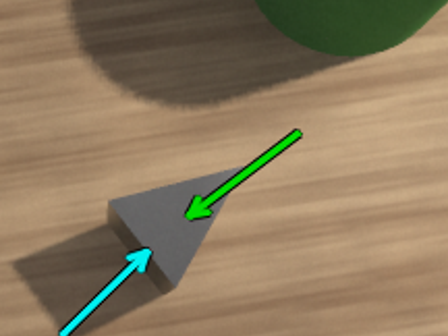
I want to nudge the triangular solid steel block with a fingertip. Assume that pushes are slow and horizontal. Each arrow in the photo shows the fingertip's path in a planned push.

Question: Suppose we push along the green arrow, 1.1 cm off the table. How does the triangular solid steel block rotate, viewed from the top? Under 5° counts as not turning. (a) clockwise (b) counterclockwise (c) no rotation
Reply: c
